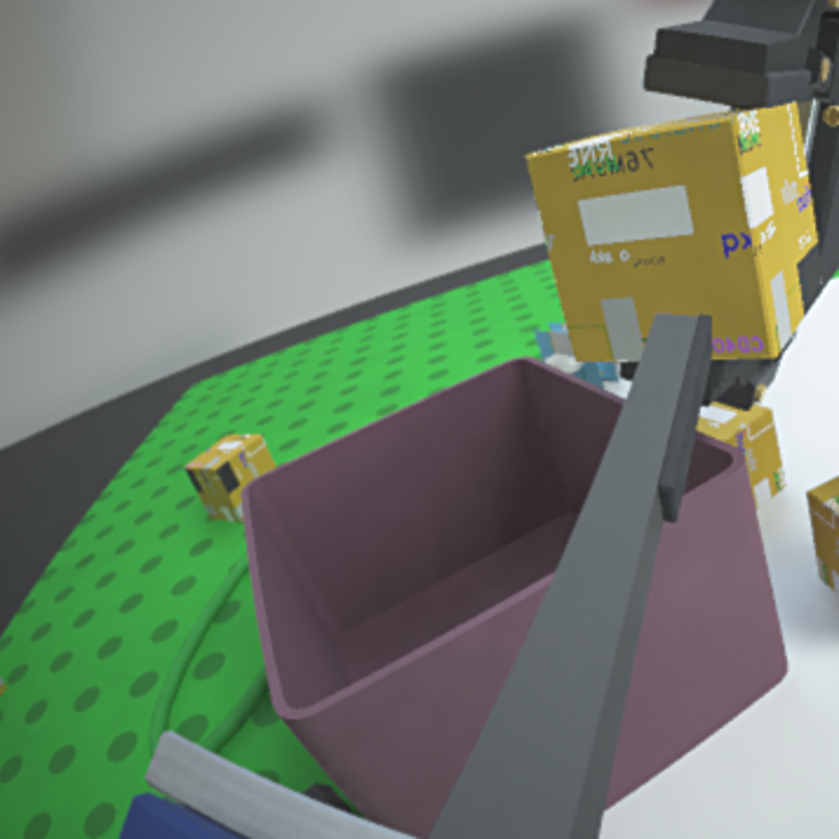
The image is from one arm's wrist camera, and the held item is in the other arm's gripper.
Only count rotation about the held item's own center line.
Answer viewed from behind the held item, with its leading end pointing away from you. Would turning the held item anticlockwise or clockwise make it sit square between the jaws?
anticlockwise
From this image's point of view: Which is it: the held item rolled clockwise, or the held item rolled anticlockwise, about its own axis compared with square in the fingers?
anticlockwise
